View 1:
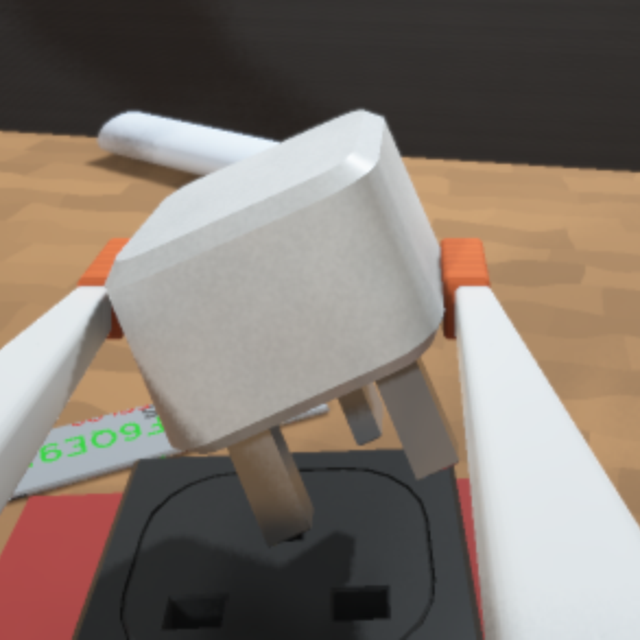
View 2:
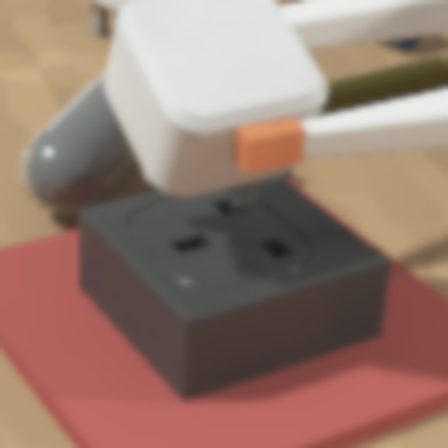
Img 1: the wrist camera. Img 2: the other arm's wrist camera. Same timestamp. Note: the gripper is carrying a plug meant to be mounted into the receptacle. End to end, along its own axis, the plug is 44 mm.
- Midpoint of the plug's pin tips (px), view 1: (369, 457)
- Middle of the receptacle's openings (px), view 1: (283, 554)
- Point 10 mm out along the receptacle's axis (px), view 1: (283, 485)
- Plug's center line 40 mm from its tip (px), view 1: (262, 204)
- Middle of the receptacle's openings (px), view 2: (218, 236)
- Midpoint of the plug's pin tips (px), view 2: (188, 169)
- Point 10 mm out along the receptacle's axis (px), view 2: (220, 200)
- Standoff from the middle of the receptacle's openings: 12.6 mm
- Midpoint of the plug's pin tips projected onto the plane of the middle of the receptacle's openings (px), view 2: (186, 214)
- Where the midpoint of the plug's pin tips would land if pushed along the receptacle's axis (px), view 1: (369, 542)

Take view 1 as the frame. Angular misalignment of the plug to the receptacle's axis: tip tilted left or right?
Right

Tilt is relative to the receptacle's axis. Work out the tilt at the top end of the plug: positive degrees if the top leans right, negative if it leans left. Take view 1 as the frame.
-23°

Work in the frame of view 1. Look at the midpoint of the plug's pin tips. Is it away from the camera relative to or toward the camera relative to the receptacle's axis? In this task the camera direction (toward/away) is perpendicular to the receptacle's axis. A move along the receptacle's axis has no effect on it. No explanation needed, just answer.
Away

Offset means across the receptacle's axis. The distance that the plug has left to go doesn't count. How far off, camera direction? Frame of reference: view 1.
1.3 mm too far from the camera.

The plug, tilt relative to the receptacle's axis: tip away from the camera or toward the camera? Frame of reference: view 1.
Toward

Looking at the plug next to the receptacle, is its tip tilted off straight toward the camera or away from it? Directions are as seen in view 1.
Its tip is tilted off toward the camera.

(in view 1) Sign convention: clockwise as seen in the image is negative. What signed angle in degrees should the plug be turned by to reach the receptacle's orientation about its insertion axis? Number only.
4

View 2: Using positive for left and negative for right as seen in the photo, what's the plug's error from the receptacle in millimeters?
+8.1 mm

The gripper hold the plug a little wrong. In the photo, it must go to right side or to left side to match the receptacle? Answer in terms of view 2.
Right side

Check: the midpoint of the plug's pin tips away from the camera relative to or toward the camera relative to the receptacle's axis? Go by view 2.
Away

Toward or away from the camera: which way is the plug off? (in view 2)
Away from the camera
